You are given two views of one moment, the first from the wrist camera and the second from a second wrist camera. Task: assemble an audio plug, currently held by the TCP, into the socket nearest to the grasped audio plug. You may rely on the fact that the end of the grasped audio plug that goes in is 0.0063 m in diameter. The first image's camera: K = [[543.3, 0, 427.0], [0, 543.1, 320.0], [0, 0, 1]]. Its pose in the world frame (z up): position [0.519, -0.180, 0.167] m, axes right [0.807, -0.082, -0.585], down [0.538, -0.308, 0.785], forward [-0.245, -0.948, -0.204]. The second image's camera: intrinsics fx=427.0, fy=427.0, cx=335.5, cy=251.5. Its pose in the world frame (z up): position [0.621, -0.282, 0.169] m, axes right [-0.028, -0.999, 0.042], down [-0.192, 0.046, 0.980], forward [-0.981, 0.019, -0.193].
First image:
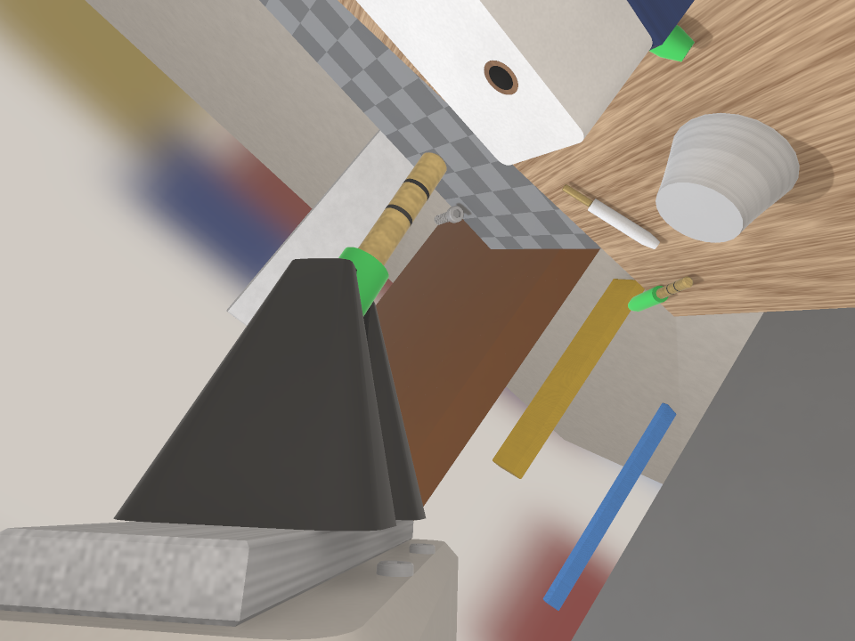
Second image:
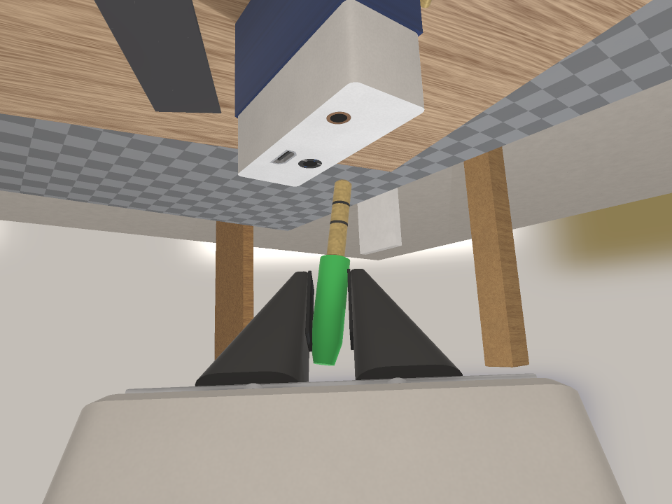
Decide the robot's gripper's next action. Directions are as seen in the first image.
Tilt the audio plug's tail end 4 deg left and 11 deg away from the camera, pivoting on its leading end. Shift the audio plug 0.6 mm toward the camera. Then slide it straight in.
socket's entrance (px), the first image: (500, 78)
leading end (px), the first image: (436, 160)
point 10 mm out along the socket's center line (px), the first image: (476, 108)
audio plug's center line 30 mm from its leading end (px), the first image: (366, 264)
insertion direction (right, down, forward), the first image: [0.58, -0.79, 0.20]
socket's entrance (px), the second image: (338, 118)
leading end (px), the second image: (343, 182)
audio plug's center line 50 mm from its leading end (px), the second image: (329, 317)
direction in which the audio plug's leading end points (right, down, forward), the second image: [0.10, -0.94, 0.32]
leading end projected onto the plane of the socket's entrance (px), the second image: (340, 118)
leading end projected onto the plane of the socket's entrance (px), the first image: (500, 80)

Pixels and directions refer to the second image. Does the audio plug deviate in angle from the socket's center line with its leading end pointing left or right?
right
